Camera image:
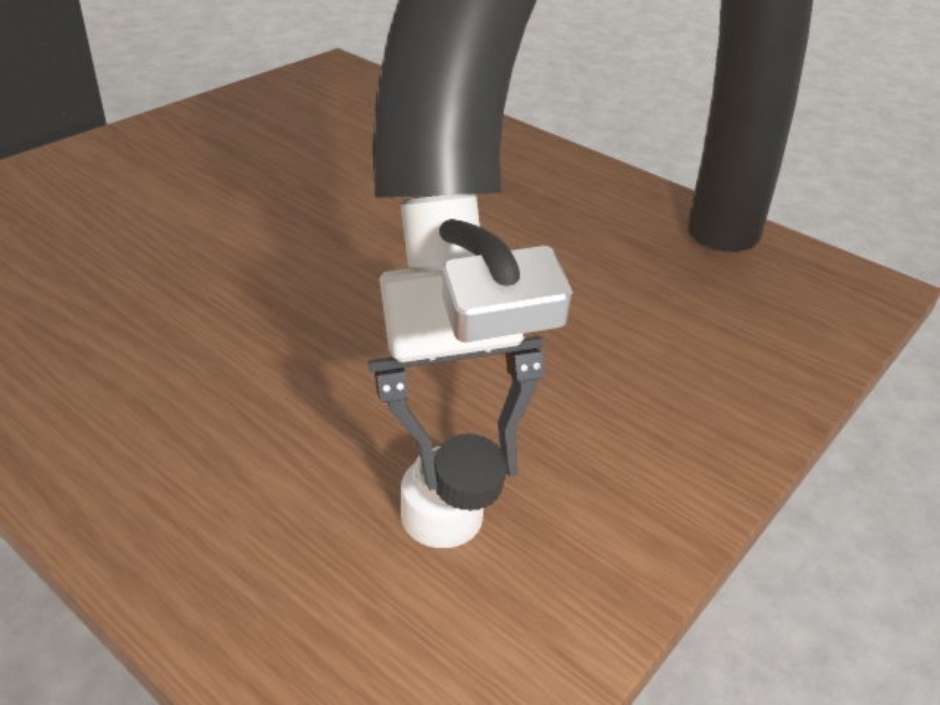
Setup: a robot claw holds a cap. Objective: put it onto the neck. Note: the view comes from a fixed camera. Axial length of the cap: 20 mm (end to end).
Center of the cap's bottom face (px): (467, 480)
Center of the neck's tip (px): (444, 467)
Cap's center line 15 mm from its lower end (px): (470, 466)
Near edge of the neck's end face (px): (442, 489)
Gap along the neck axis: 1.49 cm
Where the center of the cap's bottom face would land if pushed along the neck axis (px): (466, 496)

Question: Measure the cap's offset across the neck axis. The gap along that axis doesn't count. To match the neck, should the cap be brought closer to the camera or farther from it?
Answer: Farther

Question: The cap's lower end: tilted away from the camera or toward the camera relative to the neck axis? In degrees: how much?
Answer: Away, 8°

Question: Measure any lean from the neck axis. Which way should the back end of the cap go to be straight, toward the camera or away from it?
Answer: Away from the camera, by 8°.

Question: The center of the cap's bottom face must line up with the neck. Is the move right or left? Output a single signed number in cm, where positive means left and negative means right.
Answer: 1.57

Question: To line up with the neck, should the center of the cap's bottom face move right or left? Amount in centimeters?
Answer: Left, 1.57 cm

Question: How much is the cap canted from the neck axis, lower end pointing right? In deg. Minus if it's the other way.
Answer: -4

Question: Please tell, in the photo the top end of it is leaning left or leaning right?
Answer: right
